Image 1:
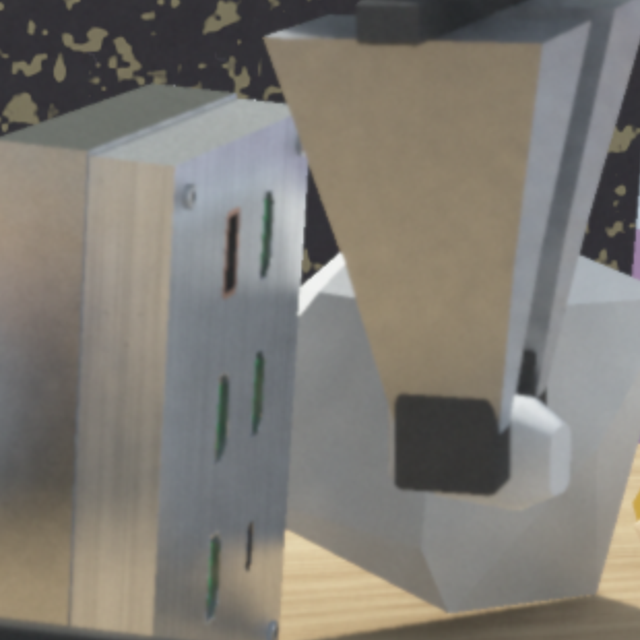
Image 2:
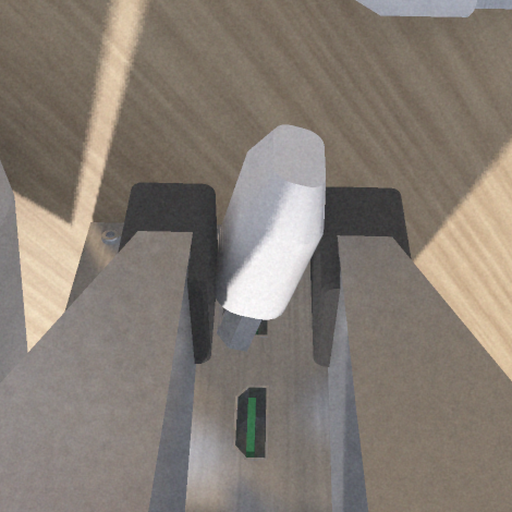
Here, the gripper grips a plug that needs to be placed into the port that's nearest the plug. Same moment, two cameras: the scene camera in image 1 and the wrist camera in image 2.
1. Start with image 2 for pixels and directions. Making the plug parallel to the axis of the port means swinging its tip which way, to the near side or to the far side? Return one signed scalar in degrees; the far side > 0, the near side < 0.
-4
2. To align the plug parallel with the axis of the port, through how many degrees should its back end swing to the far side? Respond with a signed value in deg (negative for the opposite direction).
4
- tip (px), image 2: [233, 311]
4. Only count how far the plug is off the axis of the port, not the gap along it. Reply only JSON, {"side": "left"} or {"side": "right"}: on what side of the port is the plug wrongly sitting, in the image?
{"side": "left"}
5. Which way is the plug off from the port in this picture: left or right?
left
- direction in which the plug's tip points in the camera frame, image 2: [-0.28, 0.65, 0.71]
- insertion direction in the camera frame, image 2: [-0.01, 0.73, 0.69]
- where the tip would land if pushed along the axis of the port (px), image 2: [235, 424]
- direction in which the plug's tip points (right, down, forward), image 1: [-0.83, -0.13, 0.54]
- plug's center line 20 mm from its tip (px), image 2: [274, 215]
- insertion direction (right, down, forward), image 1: [-0.95, -0.14, 0.28]
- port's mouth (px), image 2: [251, 421]
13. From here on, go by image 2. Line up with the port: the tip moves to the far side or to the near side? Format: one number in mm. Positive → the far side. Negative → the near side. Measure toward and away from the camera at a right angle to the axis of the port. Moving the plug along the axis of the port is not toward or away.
1
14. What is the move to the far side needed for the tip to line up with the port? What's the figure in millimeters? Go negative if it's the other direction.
1
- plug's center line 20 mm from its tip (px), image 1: [503, 450]
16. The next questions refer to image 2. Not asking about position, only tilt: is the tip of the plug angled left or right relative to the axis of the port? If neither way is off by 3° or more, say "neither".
left
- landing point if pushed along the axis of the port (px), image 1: [228, 408]
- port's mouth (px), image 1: [222, 417]
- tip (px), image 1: [395, 432]
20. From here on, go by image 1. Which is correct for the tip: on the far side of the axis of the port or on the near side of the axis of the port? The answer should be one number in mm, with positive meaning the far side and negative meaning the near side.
2
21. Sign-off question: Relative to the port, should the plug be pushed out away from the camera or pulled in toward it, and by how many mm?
In toward the camera, 2 mm
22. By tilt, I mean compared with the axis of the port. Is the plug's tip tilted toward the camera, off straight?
No.
